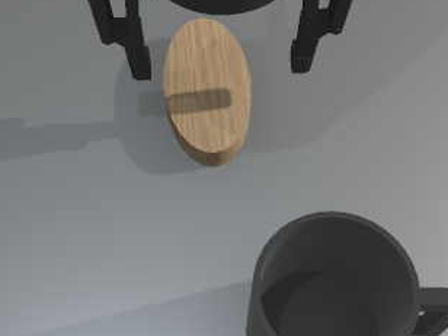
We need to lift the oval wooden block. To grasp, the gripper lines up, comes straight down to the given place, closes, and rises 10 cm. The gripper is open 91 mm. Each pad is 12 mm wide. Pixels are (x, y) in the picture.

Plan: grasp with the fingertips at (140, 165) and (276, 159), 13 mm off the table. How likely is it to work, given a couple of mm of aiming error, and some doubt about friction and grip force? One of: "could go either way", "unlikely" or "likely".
unlikely
